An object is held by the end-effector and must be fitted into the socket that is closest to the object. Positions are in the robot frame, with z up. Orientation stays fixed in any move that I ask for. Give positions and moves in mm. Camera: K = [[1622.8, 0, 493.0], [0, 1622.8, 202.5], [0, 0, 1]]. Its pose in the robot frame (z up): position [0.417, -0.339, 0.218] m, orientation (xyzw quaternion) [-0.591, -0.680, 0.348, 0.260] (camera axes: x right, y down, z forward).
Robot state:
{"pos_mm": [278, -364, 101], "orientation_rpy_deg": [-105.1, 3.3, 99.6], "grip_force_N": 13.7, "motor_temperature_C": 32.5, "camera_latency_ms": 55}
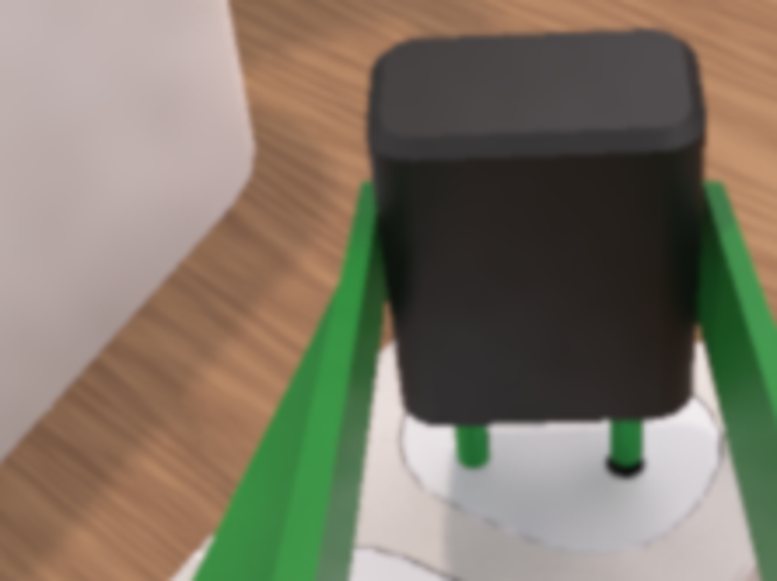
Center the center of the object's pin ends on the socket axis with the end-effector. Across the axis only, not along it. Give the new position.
[274, -363, 101]
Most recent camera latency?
55 ms
